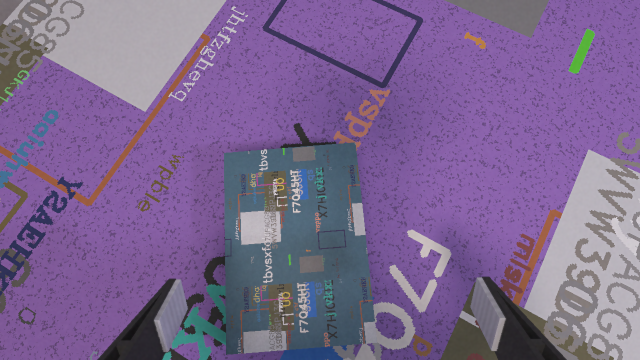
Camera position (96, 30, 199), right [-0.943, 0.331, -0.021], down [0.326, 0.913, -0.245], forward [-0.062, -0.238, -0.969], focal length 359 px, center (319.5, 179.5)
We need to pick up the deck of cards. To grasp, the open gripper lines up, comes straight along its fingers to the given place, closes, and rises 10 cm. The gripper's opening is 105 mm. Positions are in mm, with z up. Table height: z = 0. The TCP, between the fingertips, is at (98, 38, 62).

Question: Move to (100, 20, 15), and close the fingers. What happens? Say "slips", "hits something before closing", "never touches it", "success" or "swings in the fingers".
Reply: success

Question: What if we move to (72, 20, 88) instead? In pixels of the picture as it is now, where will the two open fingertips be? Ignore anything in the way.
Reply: (219, 215) and (558, 212)

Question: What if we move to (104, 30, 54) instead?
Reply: (174, 278) and (443, 276)
